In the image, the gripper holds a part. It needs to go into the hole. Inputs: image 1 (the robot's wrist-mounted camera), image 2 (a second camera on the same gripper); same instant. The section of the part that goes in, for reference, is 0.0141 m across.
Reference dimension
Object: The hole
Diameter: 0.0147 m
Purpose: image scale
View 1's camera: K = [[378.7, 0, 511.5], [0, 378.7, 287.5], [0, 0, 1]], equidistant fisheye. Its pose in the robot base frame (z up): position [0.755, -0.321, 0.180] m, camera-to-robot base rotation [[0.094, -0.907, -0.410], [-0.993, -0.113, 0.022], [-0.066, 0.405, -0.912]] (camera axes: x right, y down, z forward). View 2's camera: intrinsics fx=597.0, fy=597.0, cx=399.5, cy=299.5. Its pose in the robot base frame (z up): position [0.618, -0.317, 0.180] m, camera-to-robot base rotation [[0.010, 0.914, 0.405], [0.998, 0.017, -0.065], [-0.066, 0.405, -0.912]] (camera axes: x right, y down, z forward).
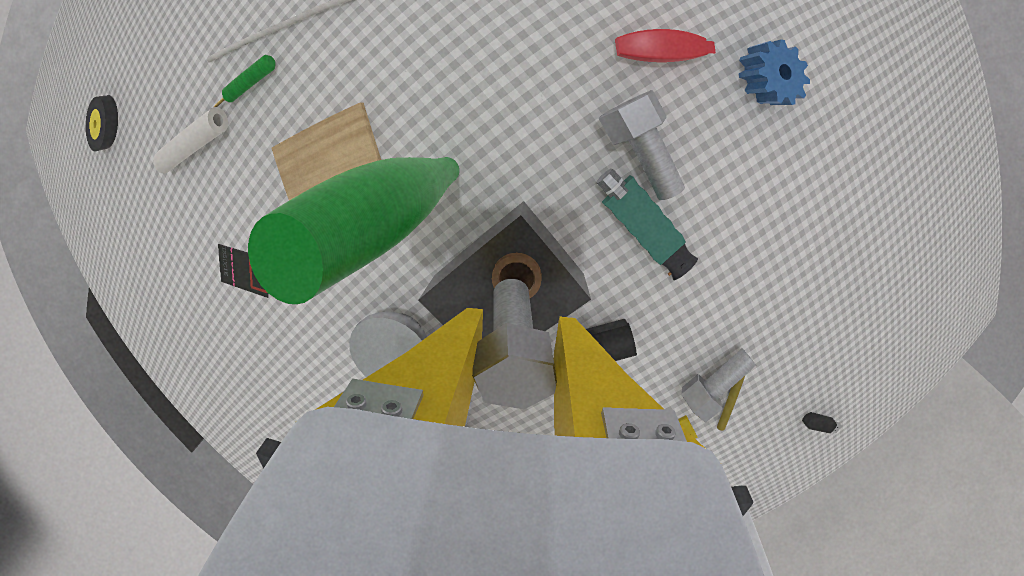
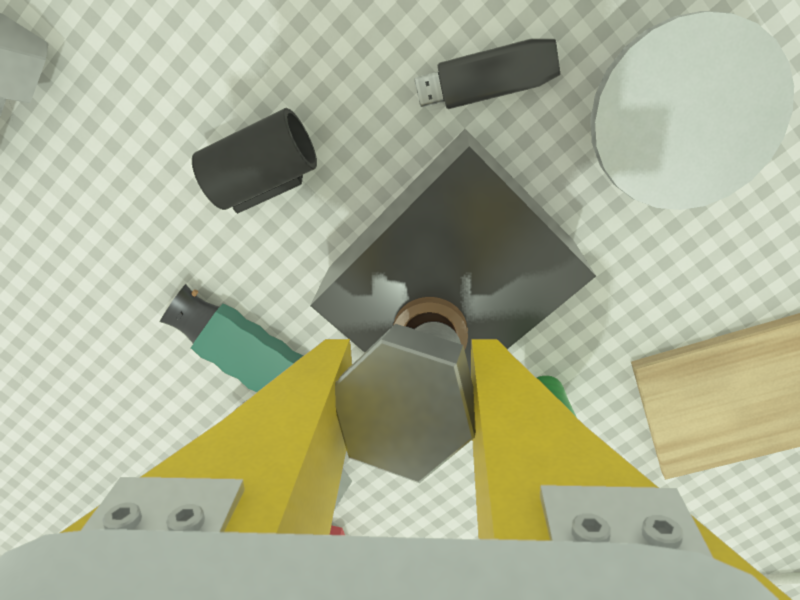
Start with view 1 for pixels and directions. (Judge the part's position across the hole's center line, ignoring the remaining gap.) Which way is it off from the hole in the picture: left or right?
Left
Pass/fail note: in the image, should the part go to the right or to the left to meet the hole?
To the right
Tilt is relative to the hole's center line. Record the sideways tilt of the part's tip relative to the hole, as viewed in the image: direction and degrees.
Left, 8°
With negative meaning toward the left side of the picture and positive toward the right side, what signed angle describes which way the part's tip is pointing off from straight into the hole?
-8°
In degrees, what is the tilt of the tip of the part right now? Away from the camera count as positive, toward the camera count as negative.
-13°
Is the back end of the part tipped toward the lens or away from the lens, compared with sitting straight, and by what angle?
Away from the lens, 13°
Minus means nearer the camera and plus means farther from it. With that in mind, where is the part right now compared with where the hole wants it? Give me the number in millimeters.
+2 mm
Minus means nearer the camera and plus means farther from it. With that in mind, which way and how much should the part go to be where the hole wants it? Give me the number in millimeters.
-2 mm
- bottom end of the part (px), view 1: (511, 293)
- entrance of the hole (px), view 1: (516, 279)
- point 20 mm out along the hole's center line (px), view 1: (513, 300)
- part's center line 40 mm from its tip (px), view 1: (516, 371)
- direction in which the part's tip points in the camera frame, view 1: [-0.04, -0.61, 0.79]
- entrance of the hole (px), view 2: (429, 337)
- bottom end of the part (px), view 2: (434, 348)
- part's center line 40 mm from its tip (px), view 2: (405, 402)
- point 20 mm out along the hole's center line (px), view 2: (428, 375)
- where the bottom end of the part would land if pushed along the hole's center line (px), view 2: (434, 330)
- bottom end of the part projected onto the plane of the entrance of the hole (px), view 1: (512, 283)
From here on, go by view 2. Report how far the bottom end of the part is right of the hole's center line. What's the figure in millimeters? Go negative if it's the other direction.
1
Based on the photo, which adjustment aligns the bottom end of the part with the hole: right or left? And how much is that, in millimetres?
left, 1 mm
